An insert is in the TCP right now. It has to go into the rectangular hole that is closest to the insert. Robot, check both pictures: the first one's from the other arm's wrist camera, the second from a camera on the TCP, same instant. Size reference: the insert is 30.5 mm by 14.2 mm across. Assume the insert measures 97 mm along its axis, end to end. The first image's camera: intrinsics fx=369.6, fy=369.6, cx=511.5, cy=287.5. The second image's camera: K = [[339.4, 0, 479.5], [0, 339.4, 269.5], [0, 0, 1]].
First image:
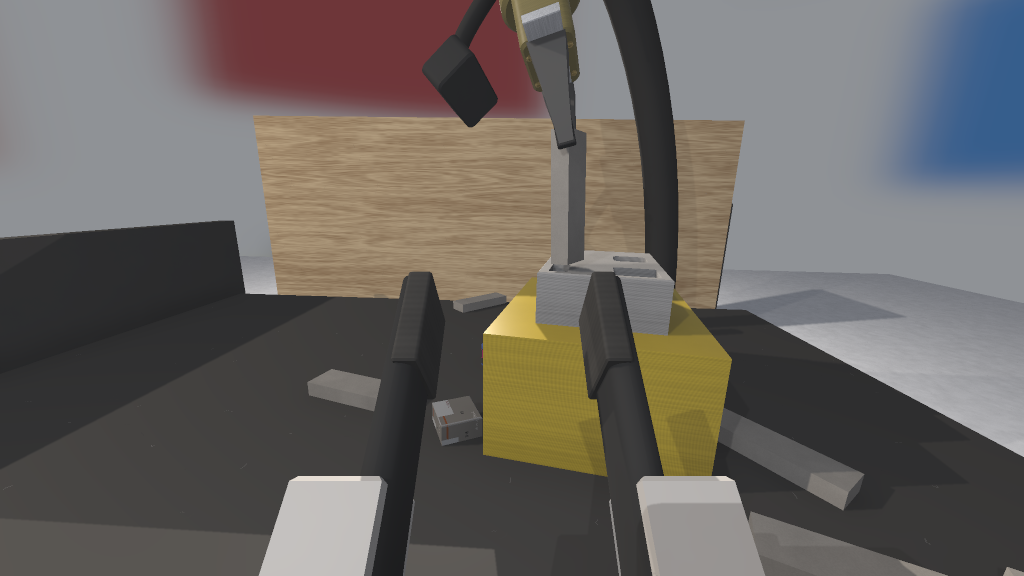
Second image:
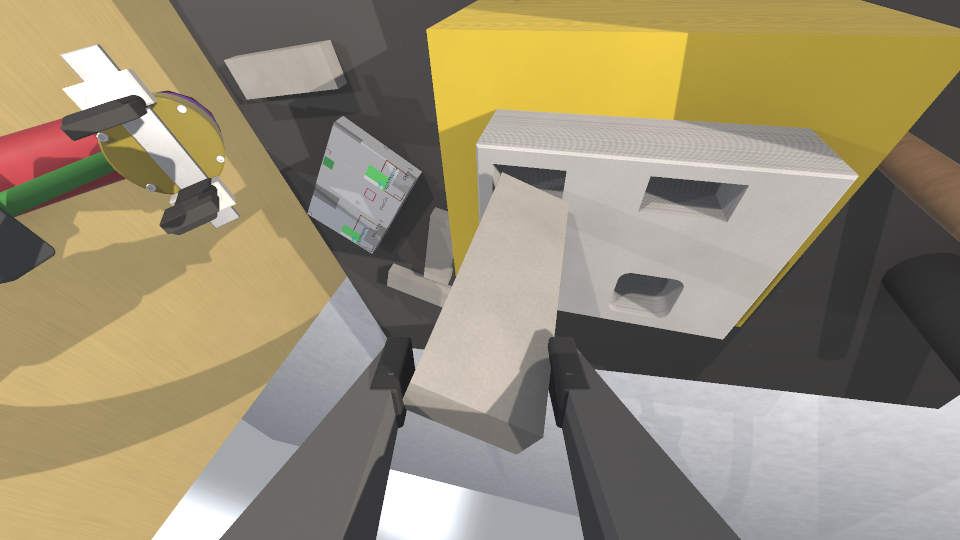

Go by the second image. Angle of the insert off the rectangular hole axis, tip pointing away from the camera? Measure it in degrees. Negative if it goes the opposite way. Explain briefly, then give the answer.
Tip at (528, 201)
50 mm back along its center line: (506, 280)
If it were straight, that would be at (504, 284)
The difference has a component of 4.8 px toward the camera
At about 2.07 px/mm, that's 4.8 / 2.07 = 2.3 mm
Its rear end leans asin(2.3 / 50) = 3° that way, so its tip points away from the camera
Answer: 3
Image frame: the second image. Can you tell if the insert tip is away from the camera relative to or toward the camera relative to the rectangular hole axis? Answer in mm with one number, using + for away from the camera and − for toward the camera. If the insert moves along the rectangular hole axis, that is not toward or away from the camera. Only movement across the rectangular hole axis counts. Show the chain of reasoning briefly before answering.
The second image: tip at (528, 201), rectangular hole at (527, 182)
The first image: tip at (567, 261), rectangular hole at (560, 267)
Let g be the gap along the axis, d the offset away from the second image's camera, and s the offset to the right in the second image
s ≈ 2.6 mm
In the second image it looks 7.0 mm out along the axis: 0.52 g + 0.86 d - 0.01 s = 7.0
In the first image it looks 4.9 mm out along the axis: 0.98 g - 0.05 d + 0.18 s = 4.9
Solving: g = 4.8 mm, d = 5.3 mm
Answer: 5.3
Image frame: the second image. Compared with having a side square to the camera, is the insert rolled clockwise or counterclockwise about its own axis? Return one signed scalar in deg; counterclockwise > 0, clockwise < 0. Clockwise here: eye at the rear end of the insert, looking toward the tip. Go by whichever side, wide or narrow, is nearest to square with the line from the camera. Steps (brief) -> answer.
Across its tip, its midline runs from (495, 186) to (560, 215)
Square to the camera, that would run from (494, 192) to (563, 209)
So it's rolled about 12° clockwise
Answer: -12
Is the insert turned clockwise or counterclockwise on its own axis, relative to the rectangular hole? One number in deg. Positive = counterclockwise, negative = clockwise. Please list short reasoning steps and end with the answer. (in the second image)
Across its tip, its midline runs from (495, 186) to (560, 215)
Matched to the rectangular hole, that would run from (493, 197) to (564, 204)
So it's rolled about 21° clockwise
Answer: -21
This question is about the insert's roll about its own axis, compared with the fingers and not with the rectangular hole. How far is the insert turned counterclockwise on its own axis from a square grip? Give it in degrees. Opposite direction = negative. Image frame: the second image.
-20
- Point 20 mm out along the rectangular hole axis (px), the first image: (561, 242)
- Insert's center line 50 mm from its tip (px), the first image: (568, 196)
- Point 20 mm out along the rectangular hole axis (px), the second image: (519, 209)
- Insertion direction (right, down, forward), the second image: [0.25, -0.69, 0.68]
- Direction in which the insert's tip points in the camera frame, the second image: [0.24, -0.66, 0.71]
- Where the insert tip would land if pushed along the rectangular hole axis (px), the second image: (530, 194)
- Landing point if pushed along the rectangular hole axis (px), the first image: (567, 267)
